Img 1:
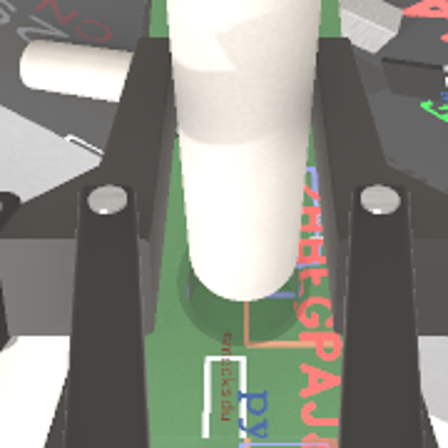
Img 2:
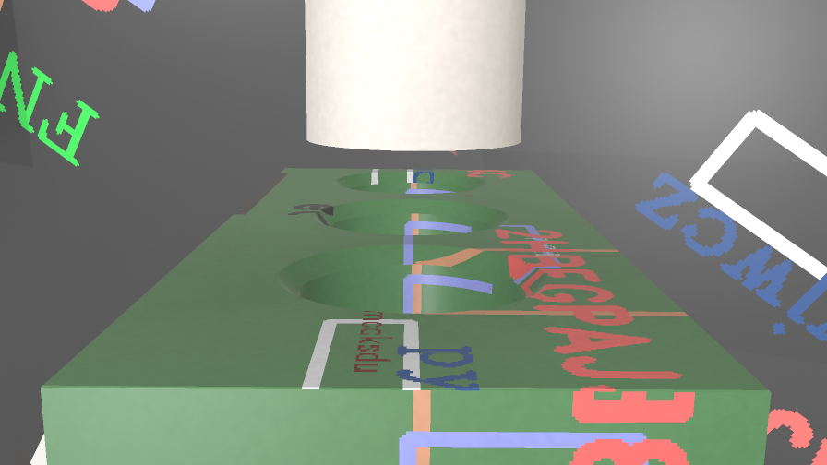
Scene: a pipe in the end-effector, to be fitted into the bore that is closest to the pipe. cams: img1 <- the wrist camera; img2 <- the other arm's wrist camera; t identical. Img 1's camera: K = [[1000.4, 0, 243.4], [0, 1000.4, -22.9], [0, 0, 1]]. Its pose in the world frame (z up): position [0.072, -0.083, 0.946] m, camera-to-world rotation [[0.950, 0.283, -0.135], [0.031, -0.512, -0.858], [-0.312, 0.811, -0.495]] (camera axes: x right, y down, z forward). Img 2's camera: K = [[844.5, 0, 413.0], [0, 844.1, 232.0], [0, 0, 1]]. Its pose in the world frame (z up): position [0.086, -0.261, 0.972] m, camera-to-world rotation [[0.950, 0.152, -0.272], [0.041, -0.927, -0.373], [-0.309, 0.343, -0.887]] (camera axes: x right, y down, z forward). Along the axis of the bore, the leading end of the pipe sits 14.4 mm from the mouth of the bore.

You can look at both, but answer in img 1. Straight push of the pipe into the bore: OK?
Yes. It's lined up and straight, so push it straight in.
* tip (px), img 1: (243, 248)
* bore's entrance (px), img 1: (243, 279)
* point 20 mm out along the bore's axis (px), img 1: (243, 236)
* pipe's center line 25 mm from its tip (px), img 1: (243, 186)
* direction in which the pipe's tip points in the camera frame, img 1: [0.00, 0.66, 0.75]
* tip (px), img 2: (413, 139)
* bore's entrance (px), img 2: (412, 273)
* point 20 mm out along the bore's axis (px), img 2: (414, 84)
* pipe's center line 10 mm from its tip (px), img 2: (414, 40)
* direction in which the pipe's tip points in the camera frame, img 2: [-0.01, 0.98, 0.20]
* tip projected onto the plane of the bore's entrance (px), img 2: (412, 273)
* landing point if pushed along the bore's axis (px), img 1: (243, 278)

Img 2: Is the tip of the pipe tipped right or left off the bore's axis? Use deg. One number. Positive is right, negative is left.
0
